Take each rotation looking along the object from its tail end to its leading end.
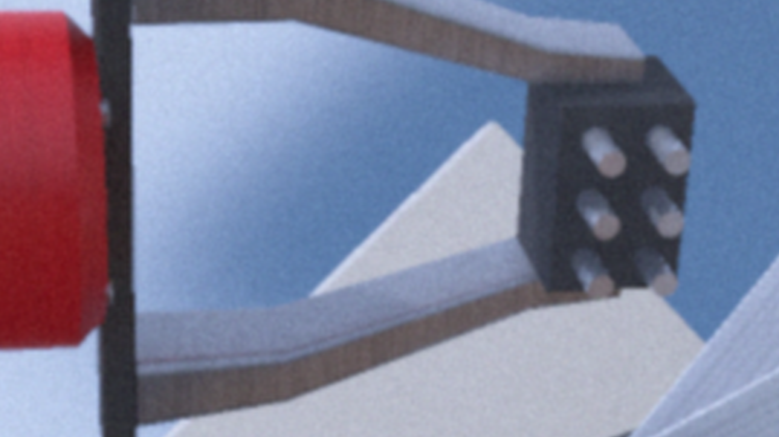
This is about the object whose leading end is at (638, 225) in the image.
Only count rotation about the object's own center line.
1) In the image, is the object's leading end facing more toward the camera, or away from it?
Toward
